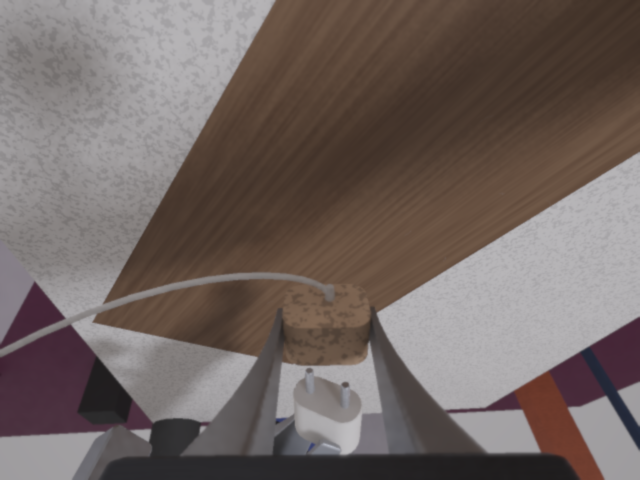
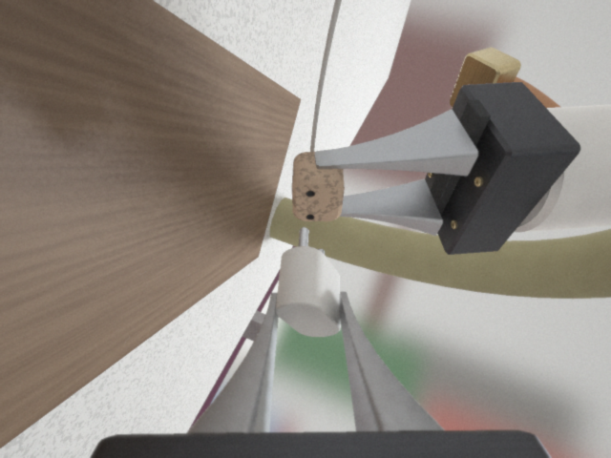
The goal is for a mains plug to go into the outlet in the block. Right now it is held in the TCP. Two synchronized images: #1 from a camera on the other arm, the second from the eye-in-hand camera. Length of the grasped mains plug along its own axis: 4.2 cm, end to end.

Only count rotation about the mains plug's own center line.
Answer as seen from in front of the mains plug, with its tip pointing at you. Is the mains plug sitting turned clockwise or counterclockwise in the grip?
clockwise

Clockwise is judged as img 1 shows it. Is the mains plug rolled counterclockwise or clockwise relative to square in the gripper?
clockwise

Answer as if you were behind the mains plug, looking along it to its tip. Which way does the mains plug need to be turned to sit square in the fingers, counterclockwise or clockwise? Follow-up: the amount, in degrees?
26° clockwise
